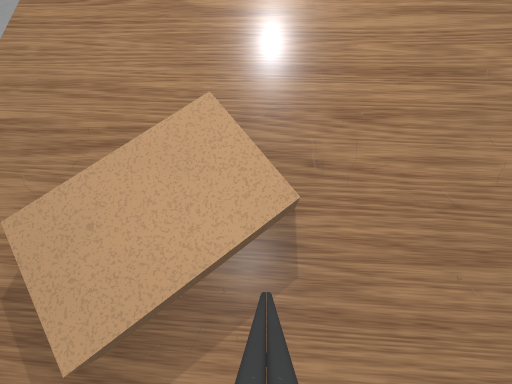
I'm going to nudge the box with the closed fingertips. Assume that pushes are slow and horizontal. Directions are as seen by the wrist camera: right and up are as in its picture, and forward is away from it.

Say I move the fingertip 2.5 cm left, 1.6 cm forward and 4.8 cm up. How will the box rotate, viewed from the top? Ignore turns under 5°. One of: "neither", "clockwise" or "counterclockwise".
counterclockwise

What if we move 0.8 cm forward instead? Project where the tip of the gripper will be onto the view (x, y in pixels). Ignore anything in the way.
(265, 289)

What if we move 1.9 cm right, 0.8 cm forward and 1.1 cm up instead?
(293, 272)
